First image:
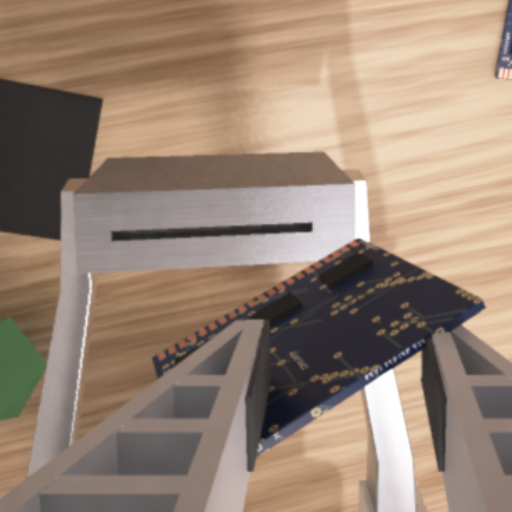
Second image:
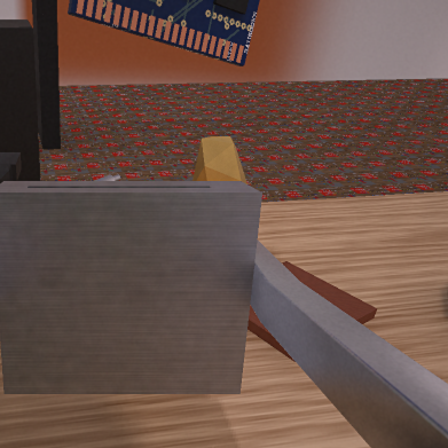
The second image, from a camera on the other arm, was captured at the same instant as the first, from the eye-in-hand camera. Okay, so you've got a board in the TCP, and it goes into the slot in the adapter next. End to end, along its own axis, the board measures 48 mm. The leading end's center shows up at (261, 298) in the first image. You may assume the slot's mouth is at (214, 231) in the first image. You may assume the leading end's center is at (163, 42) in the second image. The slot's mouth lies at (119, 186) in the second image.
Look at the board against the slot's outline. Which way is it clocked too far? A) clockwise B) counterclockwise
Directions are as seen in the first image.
B
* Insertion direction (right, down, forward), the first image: [-0.16, -0.12, 0.98]
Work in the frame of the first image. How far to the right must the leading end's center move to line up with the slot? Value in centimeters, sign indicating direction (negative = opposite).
-0.87
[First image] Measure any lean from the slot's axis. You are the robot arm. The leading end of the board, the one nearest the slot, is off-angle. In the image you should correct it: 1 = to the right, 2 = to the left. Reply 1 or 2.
1
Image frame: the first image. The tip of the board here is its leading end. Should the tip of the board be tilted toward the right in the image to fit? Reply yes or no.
yes
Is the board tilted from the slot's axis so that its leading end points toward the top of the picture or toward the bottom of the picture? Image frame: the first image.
Down
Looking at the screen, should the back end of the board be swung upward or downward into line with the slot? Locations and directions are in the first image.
downward
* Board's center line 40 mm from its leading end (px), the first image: (327, 371)
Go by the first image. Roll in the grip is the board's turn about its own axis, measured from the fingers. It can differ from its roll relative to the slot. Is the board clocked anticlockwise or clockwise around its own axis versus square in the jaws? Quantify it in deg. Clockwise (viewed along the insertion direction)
Anticlockwise, 26.1°
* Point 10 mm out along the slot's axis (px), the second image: (119, 144)
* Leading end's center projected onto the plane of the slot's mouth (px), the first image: (253, 252)
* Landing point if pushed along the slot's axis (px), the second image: (157, 190)
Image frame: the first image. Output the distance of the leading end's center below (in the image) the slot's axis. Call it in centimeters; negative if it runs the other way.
0.52
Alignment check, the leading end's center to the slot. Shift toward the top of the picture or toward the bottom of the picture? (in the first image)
Up
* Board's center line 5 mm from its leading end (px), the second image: (168, 17)
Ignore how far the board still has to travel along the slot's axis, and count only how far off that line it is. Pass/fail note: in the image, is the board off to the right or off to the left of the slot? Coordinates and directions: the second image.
Off to the right
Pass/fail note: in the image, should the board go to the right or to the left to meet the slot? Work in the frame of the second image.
To the left
